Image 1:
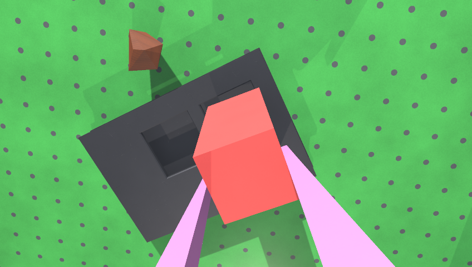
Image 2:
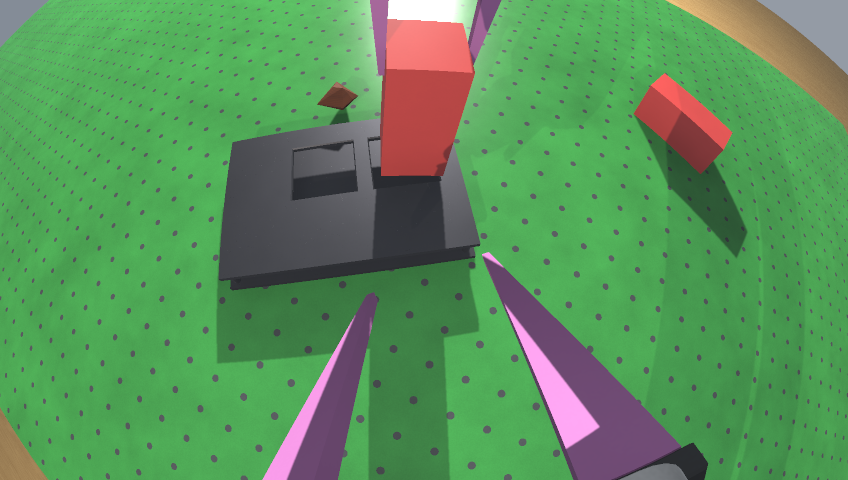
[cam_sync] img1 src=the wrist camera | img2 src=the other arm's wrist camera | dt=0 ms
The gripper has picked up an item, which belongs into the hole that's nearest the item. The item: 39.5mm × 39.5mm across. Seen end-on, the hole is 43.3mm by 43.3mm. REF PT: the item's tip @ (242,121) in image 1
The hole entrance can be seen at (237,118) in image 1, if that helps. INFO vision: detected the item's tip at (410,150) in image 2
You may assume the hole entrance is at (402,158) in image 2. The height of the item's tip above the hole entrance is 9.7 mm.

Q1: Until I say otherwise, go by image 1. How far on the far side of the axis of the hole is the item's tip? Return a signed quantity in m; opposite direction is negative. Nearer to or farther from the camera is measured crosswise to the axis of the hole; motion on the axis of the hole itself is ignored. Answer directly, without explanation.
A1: -0.0019
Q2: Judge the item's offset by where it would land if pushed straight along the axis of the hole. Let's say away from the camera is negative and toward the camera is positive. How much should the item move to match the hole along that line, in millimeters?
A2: -1.9 mm
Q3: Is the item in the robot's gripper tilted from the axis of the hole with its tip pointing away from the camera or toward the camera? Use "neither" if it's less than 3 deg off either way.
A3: neither
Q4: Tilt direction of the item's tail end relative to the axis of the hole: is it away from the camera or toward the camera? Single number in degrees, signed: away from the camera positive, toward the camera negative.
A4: 0
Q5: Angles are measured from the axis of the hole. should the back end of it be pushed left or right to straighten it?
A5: left
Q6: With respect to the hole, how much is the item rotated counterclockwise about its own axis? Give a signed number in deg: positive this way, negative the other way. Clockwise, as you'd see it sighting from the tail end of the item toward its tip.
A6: -5
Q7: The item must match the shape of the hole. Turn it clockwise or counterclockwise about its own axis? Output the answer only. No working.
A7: counterclockwise
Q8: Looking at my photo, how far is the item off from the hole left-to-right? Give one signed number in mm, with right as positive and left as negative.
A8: +4.9 mm
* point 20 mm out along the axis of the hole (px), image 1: (234,125)
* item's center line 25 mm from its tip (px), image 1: (243,132)
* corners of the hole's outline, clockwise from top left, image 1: (199,105), (250,81), (274,131), (224,152)
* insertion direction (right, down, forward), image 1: [0.07, -0.31, 0.95]
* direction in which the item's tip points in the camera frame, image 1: [-0.03, -0.34, 0.94]
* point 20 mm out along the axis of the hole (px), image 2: (402,138)
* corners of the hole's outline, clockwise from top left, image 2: (368,138), (428,131), (440,180), (374,188)
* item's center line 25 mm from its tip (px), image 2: (414,126)
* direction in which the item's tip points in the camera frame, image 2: [-0.12, 0.38, 0.92]
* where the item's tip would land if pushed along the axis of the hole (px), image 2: (410,159)
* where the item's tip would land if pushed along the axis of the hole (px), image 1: (243,117)
